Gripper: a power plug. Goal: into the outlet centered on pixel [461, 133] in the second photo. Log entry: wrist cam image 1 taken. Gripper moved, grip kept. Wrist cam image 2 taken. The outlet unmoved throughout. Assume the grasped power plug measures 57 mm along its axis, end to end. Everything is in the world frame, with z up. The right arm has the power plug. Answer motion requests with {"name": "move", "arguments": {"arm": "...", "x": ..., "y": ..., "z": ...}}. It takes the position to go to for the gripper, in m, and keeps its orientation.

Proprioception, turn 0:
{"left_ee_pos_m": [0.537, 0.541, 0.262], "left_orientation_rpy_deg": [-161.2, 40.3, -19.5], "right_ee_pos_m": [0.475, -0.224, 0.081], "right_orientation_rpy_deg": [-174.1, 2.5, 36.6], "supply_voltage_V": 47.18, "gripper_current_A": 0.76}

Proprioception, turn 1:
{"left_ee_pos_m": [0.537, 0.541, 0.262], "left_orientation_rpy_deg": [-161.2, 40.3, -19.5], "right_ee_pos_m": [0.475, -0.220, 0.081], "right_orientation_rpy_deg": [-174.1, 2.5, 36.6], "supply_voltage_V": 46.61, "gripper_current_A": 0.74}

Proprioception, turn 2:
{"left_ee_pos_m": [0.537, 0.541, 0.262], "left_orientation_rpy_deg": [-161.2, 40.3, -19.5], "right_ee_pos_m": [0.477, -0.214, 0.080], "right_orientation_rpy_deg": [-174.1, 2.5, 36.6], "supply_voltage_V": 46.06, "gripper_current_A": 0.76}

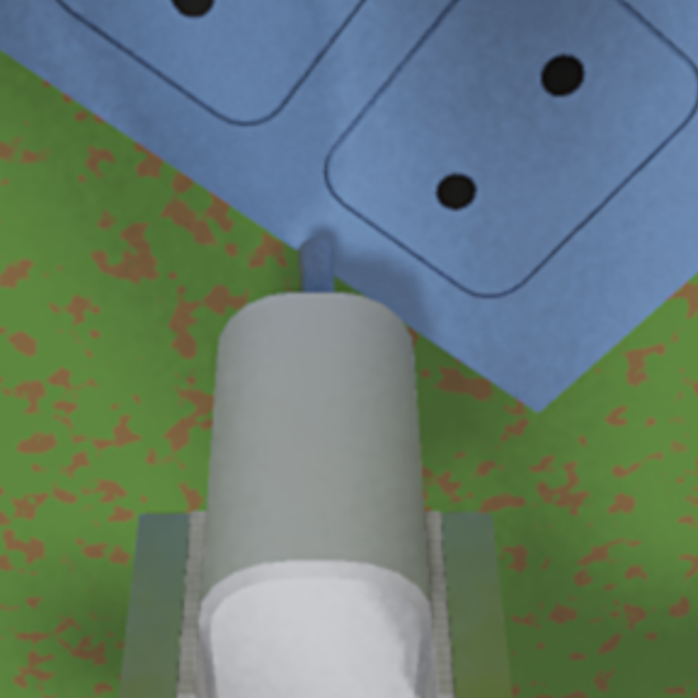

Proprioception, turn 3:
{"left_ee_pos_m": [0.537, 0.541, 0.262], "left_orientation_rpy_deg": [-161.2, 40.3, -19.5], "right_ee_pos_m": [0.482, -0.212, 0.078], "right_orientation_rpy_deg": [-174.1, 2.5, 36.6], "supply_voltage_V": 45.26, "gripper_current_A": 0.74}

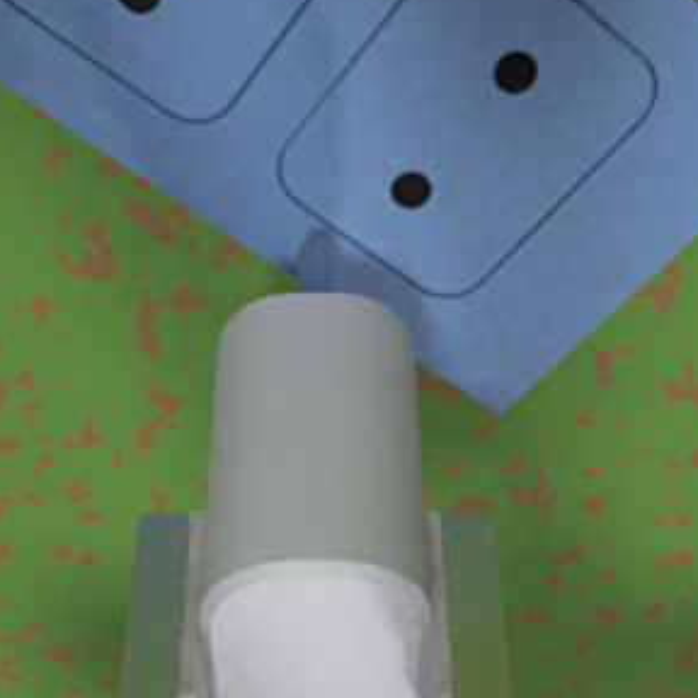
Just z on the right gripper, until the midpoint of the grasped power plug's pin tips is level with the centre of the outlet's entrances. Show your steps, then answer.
Now at [0.482, -0.212, 0.078]
Move by [0.000, 0.000, -0.005]
x: 0.482 + 0.000 = 0.482
y: -0.212 + 0.000 = -0.212
z: 0.078 - 0.005 = 0.073
So: {"name": "move", "arguments": {"arm": "right", "x": 0.482, "y": -0.212, "z": 0.073}}
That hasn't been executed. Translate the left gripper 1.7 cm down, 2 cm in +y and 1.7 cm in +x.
{"name": "move", "arguments": {"arm": "left", "x": 0.554, "y": 0.561, "z": 0.245}}
